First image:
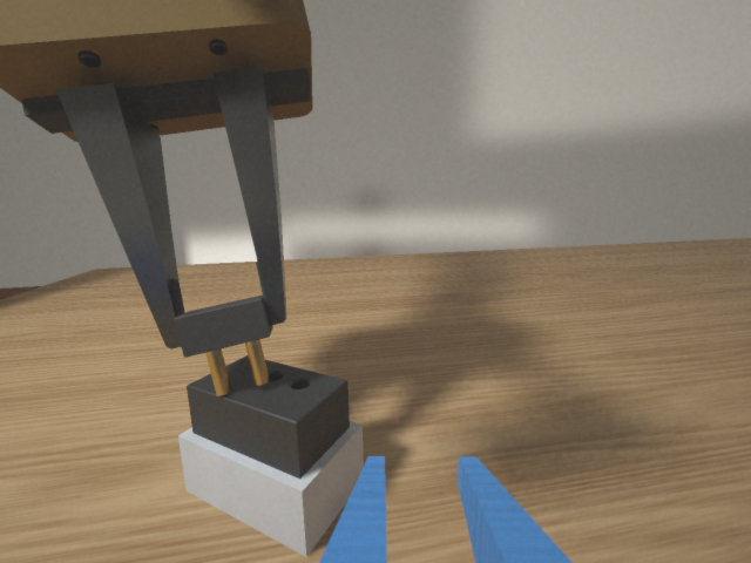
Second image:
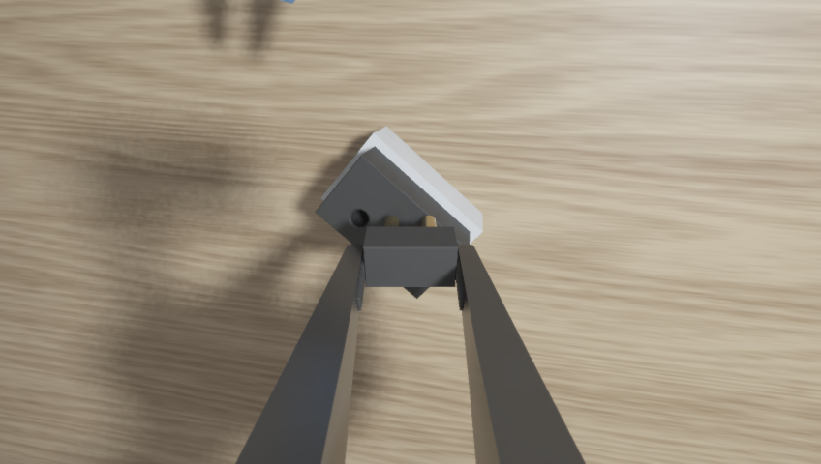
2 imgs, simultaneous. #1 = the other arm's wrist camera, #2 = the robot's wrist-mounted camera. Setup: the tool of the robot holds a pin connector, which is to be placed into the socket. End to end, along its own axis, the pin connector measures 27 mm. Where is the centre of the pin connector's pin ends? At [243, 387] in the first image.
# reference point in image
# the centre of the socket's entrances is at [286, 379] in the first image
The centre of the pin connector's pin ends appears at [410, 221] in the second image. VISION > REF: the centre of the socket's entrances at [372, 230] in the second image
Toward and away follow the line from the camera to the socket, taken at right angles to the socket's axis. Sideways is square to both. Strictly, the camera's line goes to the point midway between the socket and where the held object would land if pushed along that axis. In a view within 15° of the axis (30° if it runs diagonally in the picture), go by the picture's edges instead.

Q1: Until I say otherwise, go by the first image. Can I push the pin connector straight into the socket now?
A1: No. Tilt the pin connector's back end 8° right and 9° closer to the camera, pivoting on its leading end. Roll it 40° clockwise, as seen from its back end. Move the pin connector 13.8 mm right and 3.1 mm farther from the camera. Then push it straight in.
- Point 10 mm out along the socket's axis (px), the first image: [284, 352]
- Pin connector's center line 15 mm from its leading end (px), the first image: [232, 343]
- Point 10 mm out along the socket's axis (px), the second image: [365, 241]
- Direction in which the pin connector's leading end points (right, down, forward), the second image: [0.00, -0.48, 0.88]
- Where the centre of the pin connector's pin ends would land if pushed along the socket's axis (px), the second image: [411, 220]
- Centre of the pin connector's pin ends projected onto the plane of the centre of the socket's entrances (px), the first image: [244, 391]
